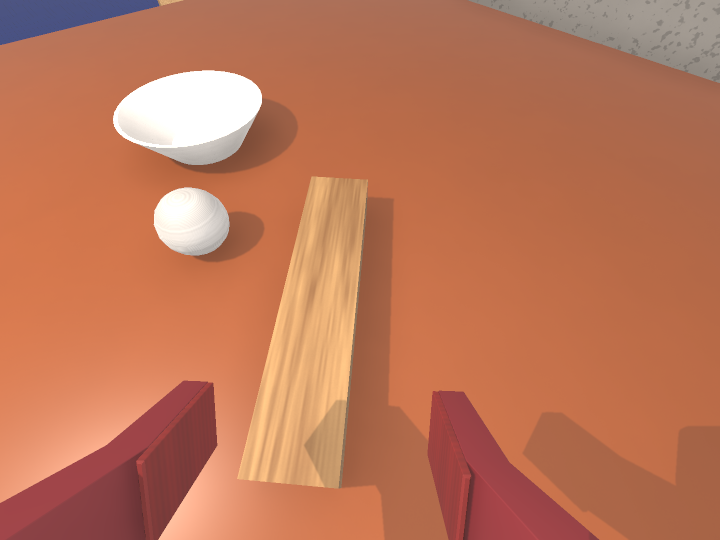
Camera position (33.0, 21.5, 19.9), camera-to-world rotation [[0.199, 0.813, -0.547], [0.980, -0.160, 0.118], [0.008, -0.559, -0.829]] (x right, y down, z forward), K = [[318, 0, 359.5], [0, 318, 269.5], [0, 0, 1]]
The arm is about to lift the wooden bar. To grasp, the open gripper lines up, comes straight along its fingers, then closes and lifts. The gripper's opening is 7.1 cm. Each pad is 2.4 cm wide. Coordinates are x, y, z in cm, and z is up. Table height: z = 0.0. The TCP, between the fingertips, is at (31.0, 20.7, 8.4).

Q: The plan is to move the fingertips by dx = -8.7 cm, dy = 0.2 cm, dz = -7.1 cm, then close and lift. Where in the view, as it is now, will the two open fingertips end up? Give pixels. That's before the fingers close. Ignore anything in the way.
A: (263, 294) and (370, 298)

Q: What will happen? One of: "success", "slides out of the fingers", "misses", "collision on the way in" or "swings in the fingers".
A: success

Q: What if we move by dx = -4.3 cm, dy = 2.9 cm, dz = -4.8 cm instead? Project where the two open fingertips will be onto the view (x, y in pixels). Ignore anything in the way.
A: (307, 334) and (438, 339)

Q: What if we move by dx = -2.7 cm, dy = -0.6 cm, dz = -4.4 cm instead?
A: (238, 375) and (382, 381)

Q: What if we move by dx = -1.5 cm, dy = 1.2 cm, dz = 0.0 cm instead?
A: (251, 363) and (447, 370)

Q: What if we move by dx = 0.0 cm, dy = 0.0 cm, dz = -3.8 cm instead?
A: (248, 430) and (412, 437)
